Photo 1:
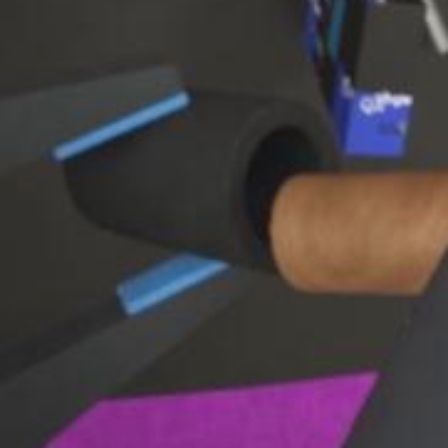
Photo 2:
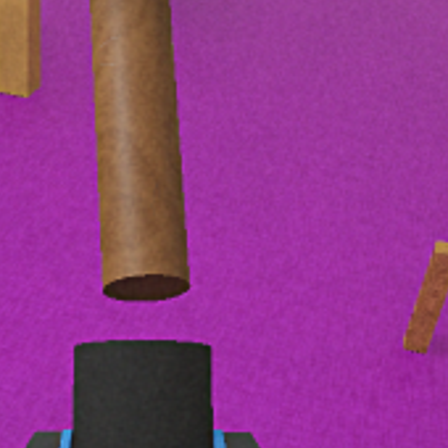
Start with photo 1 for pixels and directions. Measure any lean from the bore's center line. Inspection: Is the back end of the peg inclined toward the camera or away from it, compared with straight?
The back end is inclined 5° away from the camera.
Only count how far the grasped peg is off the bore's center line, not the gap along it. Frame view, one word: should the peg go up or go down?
up
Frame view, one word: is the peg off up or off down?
down
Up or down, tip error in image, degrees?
Down 8°
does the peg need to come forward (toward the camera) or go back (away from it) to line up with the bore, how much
back, 6.0 mm
